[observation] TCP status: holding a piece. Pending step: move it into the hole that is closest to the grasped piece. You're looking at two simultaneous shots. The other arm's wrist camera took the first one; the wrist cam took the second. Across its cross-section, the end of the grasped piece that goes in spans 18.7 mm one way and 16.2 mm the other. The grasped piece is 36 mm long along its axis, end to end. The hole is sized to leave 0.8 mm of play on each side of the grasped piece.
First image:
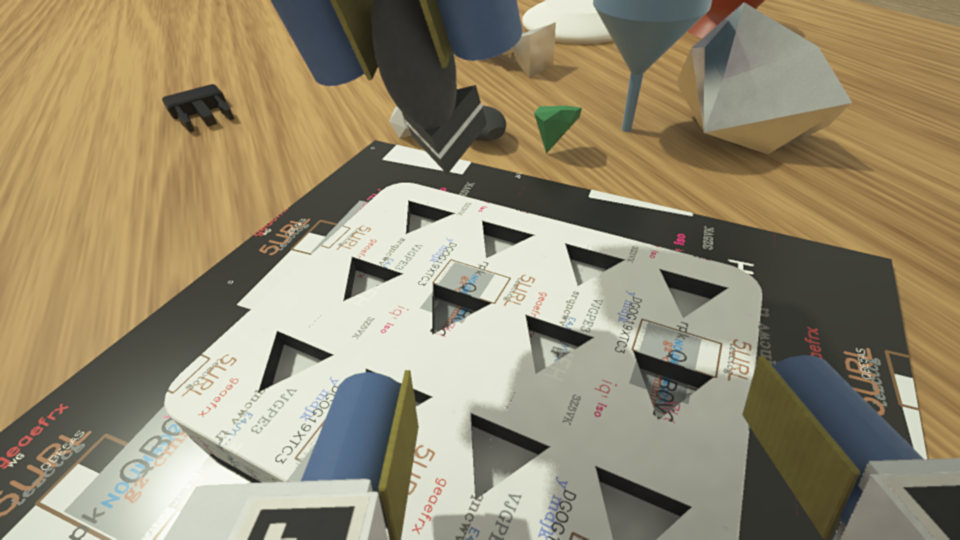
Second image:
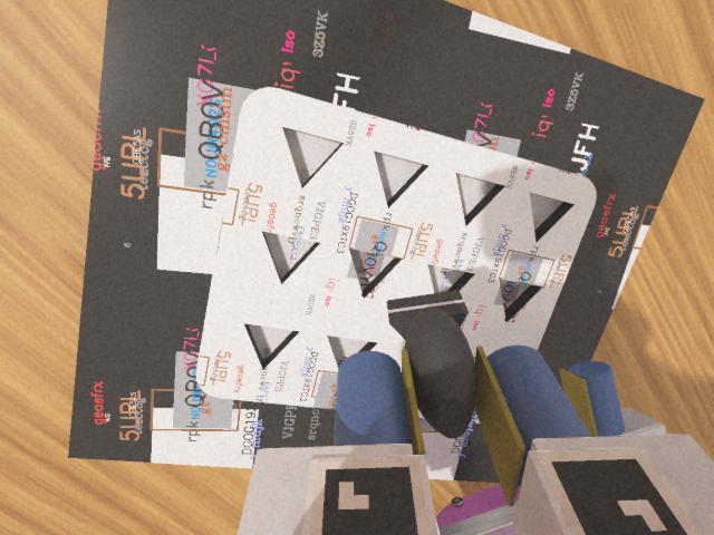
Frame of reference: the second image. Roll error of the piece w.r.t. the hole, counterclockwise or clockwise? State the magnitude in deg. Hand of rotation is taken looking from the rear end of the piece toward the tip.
25° counterclockwise

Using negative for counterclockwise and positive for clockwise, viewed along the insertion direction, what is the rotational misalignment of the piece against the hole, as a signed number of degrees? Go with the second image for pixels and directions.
-25°

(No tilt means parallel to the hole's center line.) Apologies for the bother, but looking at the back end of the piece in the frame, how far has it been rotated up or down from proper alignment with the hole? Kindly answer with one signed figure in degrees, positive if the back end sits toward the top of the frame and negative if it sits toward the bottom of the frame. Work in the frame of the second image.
-10°

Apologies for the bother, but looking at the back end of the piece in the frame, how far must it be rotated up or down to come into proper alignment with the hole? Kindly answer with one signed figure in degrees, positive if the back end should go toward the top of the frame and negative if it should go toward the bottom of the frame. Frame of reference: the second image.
+10°

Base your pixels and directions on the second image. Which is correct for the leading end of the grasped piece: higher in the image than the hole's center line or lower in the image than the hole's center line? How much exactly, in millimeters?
4.6 mm higher

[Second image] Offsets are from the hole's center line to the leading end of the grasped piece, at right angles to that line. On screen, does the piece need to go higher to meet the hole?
No

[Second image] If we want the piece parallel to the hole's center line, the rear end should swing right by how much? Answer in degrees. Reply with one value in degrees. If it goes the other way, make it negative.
10

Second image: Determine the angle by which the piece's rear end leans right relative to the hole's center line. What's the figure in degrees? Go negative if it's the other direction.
-10

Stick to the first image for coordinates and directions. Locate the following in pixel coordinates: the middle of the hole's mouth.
[452, 306]

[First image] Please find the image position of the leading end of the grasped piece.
[449, 146]

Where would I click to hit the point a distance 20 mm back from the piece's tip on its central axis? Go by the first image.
[420, 68]

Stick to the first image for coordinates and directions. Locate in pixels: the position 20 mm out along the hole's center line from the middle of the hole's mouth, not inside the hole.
[446, 257]

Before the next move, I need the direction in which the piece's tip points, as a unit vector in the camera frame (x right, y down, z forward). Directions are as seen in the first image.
[0.24, 0.60, 0.76]

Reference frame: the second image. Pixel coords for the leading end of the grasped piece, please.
[424, 311]

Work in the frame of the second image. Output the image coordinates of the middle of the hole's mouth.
[371, 269]

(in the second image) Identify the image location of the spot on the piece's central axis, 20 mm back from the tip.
[437, 361]

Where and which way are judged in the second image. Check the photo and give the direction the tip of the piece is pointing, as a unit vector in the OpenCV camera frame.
[-0.01, -0.46, 0.89]

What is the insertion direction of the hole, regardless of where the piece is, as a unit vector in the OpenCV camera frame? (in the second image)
[-0.19, -0.30, 0.93]

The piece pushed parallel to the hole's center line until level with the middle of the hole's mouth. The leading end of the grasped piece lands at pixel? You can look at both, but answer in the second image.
[377, 257]

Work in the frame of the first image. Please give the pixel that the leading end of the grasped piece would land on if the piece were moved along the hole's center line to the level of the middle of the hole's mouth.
[462, 296]
